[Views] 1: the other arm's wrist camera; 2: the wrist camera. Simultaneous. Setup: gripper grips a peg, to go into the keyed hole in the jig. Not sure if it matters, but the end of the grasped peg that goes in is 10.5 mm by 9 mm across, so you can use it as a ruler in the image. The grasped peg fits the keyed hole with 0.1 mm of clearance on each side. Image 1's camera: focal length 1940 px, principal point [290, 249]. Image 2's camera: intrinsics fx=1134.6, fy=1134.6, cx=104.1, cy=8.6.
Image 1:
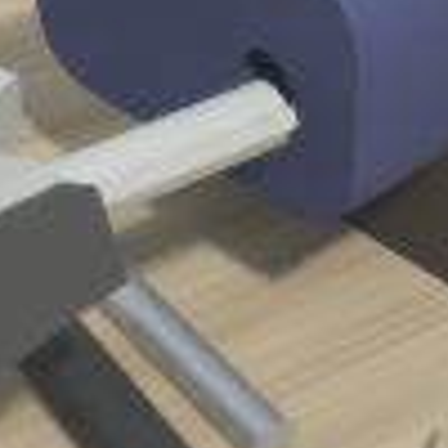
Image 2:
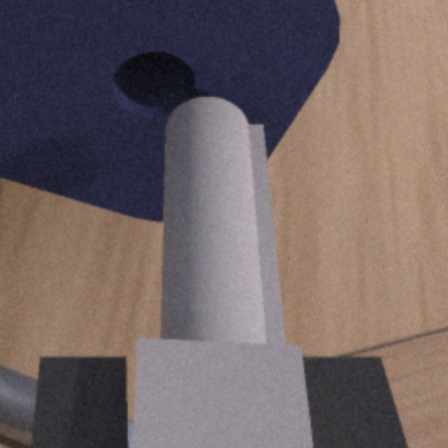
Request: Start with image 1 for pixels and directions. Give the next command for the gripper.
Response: Tilt the peg's tail end 5.8° down in the image, pivoting on its leading end. Roll it 22.4° clockwise, as seen from its tail end. Move the peg 4.1 mm up in the image and 4.4 mm away from the camera. Then slide it straight in.
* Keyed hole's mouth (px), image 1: [264, 81]
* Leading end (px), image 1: [270, 112]
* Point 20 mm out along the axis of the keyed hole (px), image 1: [154, 140]
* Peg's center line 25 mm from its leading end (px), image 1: [117, 174]
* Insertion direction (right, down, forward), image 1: [0.70, -0.43, 0.57]
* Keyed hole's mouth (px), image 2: [154, 85]
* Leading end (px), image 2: [207, 128]
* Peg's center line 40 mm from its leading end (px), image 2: [215, 426]
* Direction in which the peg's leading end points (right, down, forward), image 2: [0.06, -0.49, 0.87]
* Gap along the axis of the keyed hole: 4.9 mm
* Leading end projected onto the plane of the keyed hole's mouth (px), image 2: [203, 100]
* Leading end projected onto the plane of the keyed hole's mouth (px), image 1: [296, 98]

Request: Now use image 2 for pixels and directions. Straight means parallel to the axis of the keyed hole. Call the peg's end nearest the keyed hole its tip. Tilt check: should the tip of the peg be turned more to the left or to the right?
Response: left

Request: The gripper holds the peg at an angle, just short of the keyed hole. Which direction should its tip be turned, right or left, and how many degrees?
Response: Left, 3.0 degrees
